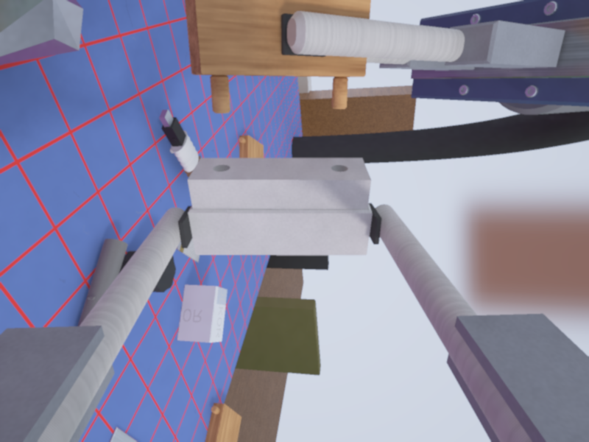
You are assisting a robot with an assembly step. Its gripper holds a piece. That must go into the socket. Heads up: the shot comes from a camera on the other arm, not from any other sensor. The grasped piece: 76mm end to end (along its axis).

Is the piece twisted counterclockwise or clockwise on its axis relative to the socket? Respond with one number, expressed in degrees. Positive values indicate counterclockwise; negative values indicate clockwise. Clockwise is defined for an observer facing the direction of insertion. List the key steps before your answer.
Across its tip, its midline runs from (213, 113) to (344, 108)
Matched to the socket, that would run from (211, 110) to (358, 111)
So it's rolled about 29° counterclockwise
Answer: 29
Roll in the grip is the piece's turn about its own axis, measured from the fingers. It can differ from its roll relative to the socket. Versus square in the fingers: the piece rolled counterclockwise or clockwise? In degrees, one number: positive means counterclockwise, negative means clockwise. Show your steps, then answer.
Across its tip, its midline runs from (213, 113) to (344, 108)
Square in the fingers, that would run from (214, 113) to (343, 108)
So it's rolled about 2° clockwise
Answer: -2
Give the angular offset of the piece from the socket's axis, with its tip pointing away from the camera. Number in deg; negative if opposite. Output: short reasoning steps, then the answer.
If it were straight, the piece would be seen about 75° from end-on
It's seen about 86° from end-on
Its tail end leans 86 - 75 = 11° away from the camera, so its tip points towards the camera
Answer: -11
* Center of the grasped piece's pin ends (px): (285, 110)
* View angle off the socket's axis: 66°
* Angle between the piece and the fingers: 90°
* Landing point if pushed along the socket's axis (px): (286, 170)
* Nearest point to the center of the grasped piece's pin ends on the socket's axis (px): (279, 108)
